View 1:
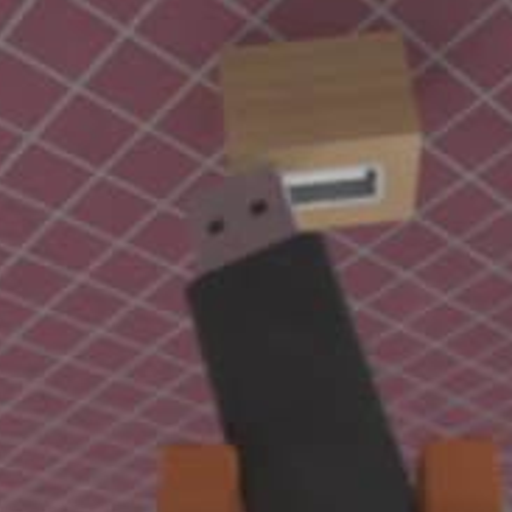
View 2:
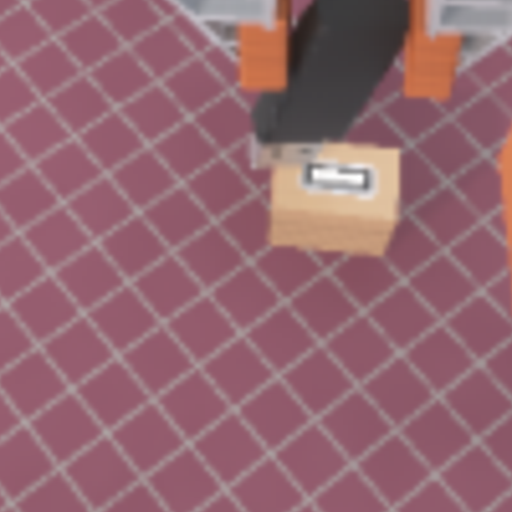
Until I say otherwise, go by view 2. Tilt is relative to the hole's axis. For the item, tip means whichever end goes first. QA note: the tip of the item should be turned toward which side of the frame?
Right
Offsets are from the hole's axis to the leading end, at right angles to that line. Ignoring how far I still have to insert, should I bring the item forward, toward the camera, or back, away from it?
I should bring it forward.
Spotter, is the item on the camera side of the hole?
No
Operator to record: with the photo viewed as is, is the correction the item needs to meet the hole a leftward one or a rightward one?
Rightward
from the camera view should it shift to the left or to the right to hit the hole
to the right
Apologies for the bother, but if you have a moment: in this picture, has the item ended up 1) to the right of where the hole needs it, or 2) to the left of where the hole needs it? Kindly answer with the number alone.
2
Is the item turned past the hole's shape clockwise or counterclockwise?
counterclockwise
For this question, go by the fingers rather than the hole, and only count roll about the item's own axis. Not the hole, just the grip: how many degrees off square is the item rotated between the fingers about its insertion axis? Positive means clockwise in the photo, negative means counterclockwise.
-15°
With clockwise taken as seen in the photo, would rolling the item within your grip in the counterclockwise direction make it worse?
Yes
